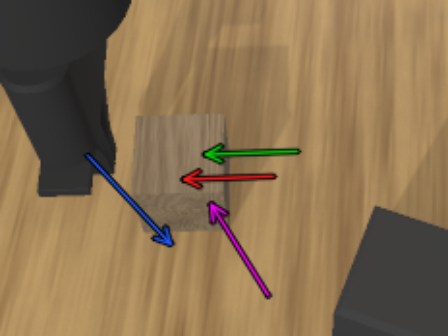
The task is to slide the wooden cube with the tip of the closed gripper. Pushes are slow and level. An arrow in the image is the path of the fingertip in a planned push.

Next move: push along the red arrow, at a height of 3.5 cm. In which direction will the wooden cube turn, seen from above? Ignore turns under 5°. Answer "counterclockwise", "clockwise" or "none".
clockwise

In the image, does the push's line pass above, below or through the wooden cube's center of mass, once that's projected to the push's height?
Below it

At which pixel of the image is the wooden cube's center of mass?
(183, 174)

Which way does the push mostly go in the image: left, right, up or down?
left

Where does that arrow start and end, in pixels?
From (273, 176) to (184, 179)
